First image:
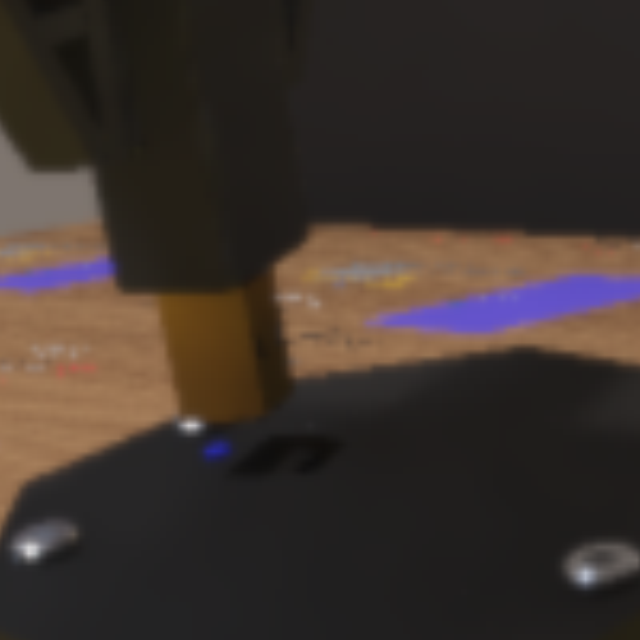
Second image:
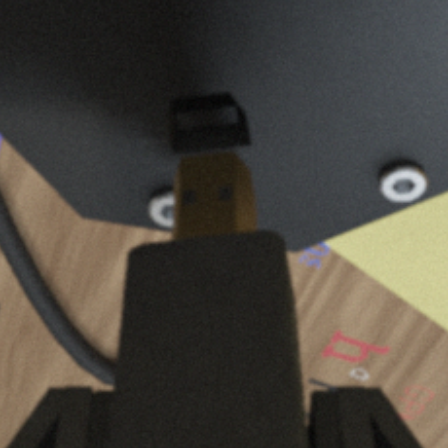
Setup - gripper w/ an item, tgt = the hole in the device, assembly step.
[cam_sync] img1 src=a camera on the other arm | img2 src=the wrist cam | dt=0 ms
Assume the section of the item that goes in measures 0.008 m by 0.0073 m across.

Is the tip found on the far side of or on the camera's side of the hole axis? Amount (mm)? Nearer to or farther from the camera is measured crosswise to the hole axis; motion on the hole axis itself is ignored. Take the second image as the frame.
far side, 3.4 mm
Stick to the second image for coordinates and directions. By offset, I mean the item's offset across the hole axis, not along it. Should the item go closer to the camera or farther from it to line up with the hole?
Closer
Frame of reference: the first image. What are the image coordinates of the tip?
x=242, y=406
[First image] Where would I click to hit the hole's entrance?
x=289, y=455
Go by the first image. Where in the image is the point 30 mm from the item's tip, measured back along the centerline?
x=175, y=50
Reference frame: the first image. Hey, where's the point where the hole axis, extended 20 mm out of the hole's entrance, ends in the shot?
x=247, y=222
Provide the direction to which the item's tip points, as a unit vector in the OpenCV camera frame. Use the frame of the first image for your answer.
[0.19, 0.94, 0.29]
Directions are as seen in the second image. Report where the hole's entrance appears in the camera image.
x=206, y=123
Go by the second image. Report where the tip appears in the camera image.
x=213, y=177
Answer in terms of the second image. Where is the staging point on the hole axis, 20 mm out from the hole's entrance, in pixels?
x=205, y=284
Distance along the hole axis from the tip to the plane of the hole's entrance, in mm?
4.4 mm
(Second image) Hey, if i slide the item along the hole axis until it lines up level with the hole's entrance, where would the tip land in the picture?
x=213, y=146
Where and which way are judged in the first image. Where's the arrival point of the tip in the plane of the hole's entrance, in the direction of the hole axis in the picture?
x=251, y=455
